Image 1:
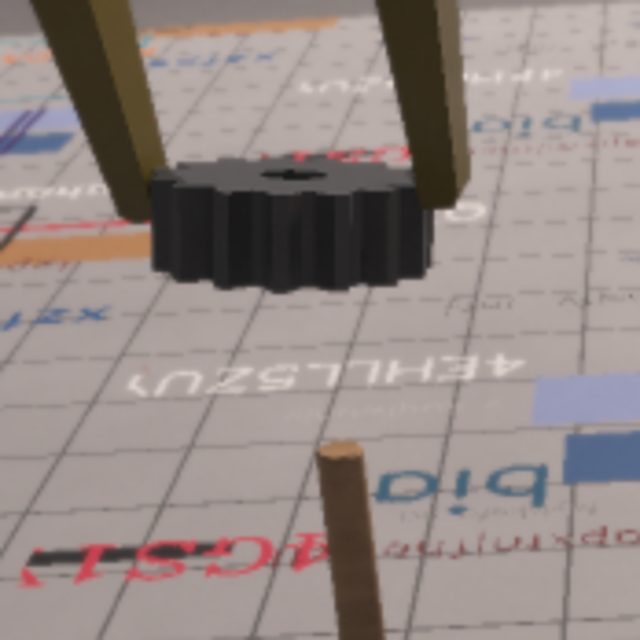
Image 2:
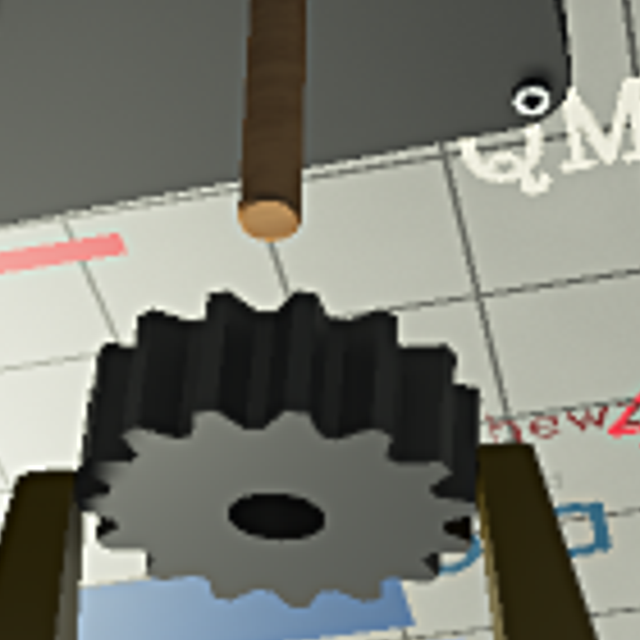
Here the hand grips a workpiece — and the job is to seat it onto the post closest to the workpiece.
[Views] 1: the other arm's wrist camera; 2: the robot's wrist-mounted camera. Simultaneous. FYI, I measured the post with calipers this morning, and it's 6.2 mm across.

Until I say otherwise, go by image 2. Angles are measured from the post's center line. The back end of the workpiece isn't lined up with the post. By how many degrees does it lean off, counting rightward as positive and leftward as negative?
-2.7°
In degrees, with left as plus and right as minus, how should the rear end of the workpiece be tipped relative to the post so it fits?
-2.7°
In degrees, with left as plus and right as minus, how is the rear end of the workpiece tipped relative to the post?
+2.7°
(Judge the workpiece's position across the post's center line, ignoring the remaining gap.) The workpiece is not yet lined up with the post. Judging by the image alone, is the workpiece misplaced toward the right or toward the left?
Toward the right
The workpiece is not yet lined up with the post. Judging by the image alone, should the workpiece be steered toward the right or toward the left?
Toward the left
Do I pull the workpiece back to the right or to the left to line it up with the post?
left
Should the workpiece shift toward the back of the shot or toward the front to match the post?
Toward the back
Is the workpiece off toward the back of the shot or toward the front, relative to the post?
Toward the front
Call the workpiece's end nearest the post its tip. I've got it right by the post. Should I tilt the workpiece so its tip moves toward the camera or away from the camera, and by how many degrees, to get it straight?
Tip away from the camera, 10.7°
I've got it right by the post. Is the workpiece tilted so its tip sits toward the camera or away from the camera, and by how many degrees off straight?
Tip toward the camera, 10.7°
